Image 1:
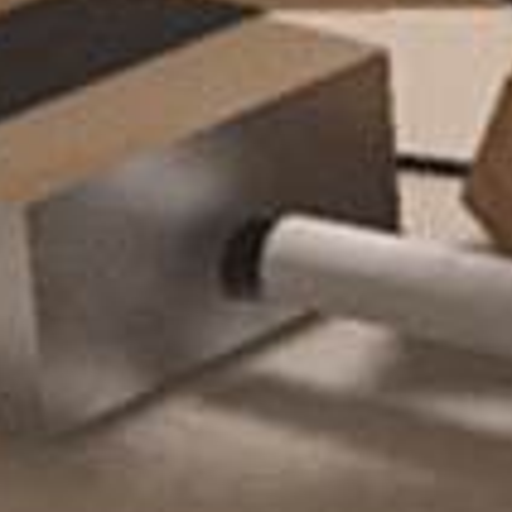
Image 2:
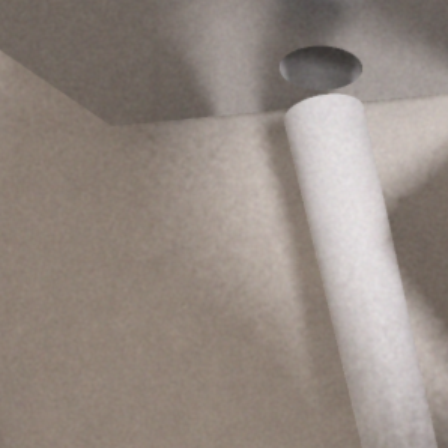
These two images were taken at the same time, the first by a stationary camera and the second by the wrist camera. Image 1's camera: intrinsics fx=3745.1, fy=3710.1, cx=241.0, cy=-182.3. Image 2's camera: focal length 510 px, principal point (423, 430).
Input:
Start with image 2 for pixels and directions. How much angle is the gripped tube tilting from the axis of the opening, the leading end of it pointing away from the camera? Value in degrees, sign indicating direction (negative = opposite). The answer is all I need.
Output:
2

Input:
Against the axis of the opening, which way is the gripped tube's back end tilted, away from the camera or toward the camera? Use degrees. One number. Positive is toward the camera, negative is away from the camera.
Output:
2

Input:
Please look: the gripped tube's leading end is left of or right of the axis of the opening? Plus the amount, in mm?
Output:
left, 0.3 mm

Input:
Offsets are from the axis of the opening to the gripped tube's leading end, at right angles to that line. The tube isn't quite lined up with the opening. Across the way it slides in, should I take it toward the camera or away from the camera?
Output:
away

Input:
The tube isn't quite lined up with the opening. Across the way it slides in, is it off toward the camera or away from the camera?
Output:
toward
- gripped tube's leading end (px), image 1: (288, 260)
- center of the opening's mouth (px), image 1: (251, 261)
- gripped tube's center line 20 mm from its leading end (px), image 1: (399, 284)
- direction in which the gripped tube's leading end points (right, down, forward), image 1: [-0.79, -0.10, 0.60]
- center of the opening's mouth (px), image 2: (321, 69)
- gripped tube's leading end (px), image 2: (324, 115)
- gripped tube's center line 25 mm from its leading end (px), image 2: (359, 270)
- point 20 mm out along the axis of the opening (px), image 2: (335, 197)
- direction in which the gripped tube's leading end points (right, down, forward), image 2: [-0.21, -0.97, -0.15]
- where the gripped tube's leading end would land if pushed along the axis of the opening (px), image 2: (318, 62)
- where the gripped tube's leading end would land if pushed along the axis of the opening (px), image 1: (250, 248)

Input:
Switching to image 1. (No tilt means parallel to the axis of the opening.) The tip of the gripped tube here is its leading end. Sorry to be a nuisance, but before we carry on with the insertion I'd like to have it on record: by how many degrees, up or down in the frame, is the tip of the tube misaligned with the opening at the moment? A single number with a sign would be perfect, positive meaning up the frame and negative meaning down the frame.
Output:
-4°

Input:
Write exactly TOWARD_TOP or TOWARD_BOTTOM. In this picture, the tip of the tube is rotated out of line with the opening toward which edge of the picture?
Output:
TOWARD_BOTTOM
